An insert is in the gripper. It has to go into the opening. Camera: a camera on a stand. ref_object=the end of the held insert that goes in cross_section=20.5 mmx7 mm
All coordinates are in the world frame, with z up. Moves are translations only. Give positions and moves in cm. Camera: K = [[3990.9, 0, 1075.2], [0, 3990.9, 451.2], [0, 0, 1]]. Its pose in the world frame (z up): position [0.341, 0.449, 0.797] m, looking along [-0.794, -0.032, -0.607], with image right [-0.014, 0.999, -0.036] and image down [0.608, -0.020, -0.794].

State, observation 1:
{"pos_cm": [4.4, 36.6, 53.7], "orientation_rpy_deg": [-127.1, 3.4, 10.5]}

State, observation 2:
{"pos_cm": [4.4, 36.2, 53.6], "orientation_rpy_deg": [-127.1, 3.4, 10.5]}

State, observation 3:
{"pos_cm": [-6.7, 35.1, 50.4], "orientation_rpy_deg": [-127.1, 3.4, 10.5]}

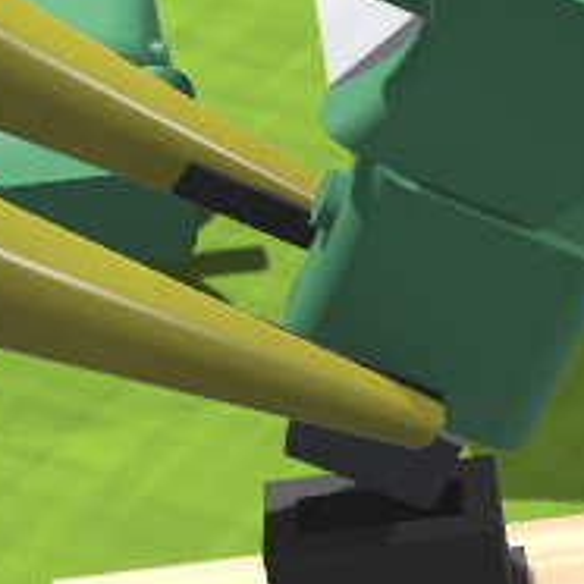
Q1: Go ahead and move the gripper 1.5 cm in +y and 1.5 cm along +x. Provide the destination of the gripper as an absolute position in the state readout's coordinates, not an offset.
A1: [-5.2, 36.6, 50.4]

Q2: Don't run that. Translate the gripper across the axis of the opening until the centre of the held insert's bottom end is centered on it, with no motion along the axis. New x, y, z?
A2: [-6.6, 35.3, 50.4]

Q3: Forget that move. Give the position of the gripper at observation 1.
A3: [4.4, 36.6, 53.7]
